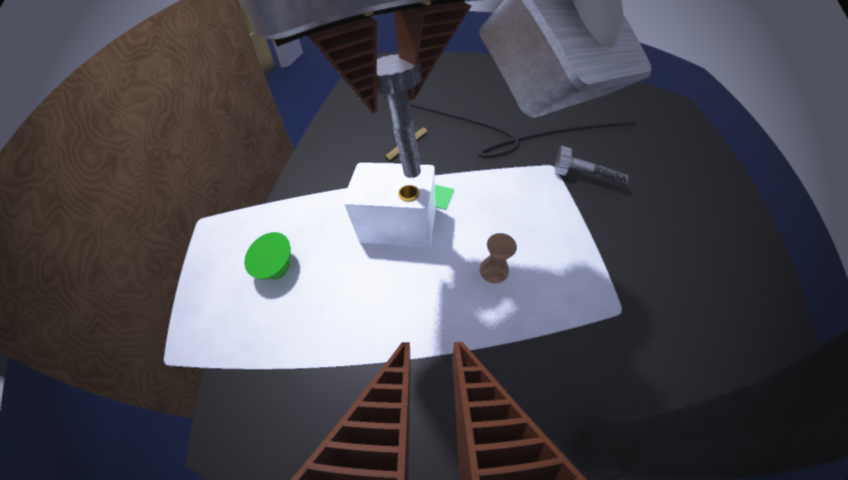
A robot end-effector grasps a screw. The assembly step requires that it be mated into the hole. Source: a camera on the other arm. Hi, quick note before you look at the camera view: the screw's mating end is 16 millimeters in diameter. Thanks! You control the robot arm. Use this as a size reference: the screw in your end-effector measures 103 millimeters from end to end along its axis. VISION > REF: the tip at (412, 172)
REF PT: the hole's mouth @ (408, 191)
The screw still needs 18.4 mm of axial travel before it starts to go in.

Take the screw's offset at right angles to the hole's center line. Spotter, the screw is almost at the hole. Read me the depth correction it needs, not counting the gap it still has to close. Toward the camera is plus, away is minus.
+5 mm
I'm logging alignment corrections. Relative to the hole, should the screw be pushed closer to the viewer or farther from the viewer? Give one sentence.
It should be pushed closer to the viewer.
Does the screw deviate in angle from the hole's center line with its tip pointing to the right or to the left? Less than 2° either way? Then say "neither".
right
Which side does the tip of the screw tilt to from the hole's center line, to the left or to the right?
right
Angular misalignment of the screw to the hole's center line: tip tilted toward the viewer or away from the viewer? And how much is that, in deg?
1° toward
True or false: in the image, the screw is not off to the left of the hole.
True
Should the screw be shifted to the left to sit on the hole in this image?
Yes
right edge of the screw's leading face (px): (420, 171)
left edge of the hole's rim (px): (399, 192)
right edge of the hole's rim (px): (417, 190)
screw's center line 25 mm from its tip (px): (408, 150)
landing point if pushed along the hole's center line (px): (414, 187)
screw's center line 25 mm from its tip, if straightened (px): (410, 150)
